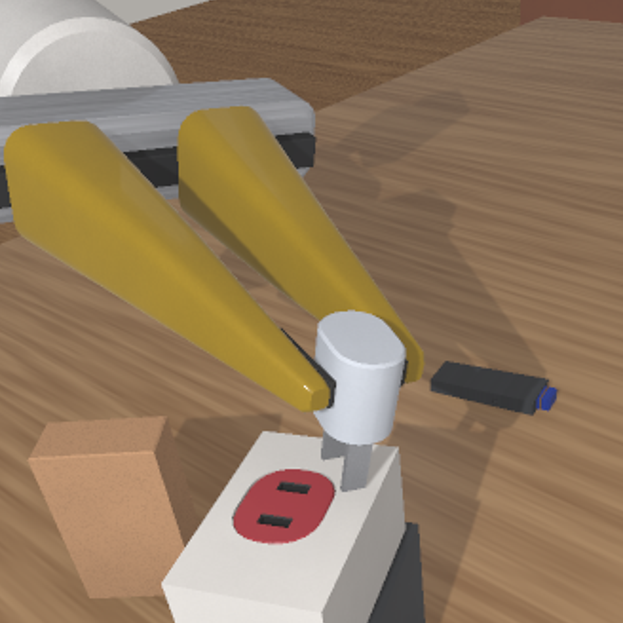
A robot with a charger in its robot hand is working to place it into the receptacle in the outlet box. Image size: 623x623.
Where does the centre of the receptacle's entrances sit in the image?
(284, 503)

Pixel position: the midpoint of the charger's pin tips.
(342, 473)

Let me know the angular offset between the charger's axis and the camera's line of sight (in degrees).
49.7°

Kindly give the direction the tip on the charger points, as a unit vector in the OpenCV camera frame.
[-0.13, 0.72, 0.68]

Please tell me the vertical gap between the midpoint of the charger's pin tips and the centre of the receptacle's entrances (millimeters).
1 mm

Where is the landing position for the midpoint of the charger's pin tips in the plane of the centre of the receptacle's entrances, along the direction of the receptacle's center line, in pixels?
(343, 477)

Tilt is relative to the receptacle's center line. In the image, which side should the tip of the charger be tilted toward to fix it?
Right

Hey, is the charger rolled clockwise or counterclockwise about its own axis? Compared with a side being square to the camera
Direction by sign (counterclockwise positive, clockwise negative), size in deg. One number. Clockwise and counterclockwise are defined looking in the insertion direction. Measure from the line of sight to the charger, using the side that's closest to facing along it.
28.7

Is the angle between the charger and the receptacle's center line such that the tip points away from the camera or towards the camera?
Away

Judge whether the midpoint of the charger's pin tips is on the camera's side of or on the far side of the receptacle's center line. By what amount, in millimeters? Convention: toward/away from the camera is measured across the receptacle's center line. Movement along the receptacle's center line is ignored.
Far side, 6 mm

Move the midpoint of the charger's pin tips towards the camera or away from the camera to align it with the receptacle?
Towards

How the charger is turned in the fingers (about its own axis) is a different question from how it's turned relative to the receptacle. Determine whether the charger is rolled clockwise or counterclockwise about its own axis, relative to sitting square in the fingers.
Clockwise

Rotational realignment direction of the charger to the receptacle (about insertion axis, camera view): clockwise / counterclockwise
clockwise

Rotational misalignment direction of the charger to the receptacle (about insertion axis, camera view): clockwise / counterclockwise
counterclockwise
